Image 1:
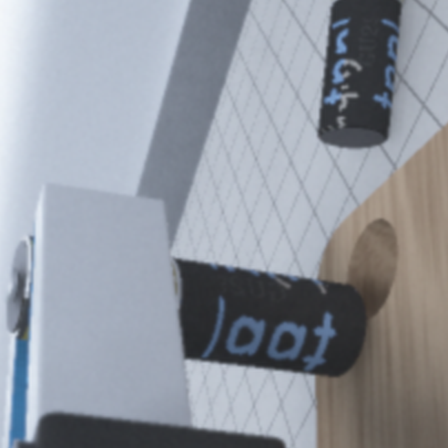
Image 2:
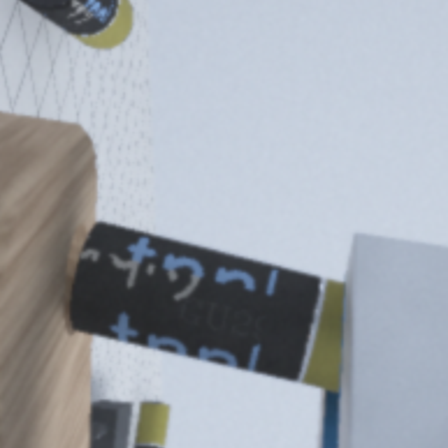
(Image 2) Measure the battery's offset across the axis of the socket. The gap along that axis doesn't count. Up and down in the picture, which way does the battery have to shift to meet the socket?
Down
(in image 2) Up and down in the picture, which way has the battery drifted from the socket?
Up
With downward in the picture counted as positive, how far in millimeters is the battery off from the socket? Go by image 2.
-1 mm
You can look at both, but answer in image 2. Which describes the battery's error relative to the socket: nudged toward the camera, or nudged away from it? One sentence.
It's nudged toward the camera.
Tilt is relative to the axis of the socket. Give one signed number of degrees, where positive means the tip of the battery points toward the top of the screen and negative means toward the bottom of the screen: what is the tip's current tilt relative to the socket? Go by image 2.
6
